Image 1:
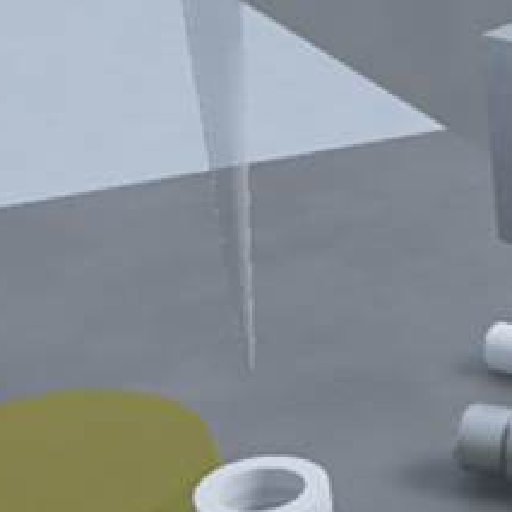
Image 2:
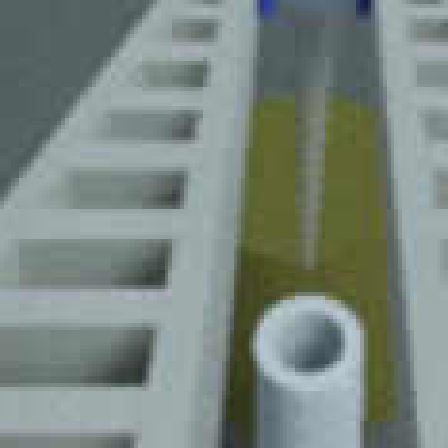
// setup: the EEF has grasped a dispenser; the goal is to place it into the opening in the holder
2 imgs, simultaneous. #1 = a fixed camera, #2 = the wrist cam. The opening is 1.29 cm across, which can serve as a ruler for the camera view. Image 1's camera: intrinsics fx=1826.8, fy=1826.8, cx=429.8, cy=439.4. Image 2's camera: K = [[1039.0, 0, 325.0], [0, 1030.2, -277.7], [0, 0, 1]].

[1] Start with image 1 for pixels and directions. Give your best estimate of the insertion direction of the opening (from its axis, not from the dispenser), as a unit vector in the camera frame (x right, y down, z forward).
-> [0.08, 0.88, 0.47]

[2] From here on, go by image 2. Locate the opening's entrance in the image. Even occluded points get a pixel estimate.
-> (309, 340)

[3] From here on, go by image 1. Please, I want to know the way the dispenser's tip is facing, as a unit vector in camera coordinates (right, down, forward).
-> [0.04, 0.87, 0.49]

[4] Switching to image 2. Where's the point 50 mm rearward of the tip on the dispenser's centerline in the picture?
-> (313, 22)

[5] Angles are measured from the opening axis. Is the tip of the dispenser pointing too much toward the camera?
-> No

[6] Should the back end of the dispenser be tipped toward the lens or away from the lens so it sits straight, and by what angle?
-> Away from the lens, 2°

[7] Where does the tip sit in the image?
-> (306, 261)

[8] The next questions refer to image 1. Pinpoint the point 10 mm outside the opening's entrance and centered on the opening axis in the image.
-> (252, 427)

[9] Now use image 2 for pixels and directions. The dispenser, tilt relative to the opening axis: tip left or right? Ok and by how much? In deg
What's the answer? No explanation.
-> left, 1°

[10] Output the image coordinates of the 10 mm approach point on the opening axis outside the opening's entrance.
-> (309, 298)

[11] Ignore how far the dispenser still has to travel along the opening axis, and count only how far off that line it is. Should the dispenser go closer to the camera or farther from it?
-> Farther

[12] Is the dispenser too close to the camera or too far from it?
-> Too close

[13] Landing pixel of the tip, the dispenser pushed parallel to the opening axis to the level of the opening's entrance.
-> (306, 349)

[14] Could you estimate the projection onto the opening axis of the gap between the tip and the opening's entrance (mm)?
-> 20.3 mm

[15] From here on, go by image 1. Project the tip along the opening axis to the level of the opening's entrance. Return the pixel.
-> (266, 494)

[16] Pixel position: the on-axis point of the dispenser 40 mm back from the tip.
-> (220, 81)

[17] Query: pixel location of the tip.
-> (248, 365)

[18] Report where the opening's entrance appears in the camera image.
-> (261, 489)

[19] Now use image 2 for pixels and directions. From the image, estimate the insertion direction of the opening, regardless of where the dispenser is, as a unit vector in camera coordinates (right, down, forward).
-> [-0.01, 0.95, 0.32]

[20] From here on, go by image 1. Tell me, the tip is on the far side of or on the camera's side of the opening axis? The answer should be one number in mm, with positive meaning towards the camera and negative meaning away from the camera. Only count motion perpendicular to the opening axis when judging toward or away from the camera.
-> 1.7

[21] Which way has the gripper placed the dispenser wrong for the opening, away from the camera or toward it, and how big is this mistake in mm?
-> Toward the camera, 1.7 mm.
